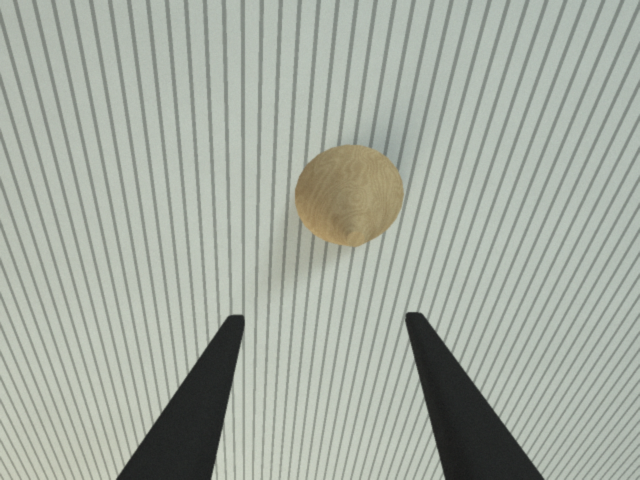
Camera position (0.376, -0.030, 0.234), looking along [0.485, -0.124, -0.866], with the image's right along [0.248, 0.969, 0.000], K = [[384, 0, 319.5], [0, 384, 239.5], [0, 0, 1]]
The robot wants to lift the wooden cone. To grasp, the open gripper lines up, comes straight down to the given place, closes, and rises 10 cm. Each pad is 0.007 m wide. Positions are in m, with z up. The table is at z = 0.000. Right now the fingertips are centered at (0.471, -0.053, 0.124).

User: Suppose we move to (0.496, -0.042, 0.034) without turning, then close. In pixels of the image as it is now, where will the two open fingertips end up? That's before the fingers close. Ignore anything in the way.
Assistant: (301, 245) and (400, 243)

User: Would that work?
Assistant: No

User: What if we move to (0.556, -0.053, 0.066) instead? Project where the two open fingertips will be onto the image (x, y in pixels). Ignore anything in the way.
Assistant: (308, 357) and (406, 356)

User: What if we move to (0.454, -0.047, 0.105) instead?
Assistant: (251, 253) and (404, 250)

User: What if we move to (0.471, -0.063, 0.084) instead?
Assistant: (239, 265) and (367, 263)

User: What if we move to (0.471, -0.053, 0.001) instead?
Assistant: (276, 190) and (368, 189)

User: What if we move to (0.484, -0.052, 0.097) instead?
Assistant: (265, 298) and (398, 296)

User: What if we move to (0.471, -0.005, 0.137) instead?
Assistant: (373, 318) and (555, 315)

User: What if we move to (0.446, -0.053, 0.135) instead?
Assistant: (212, 286) and (401, 283)
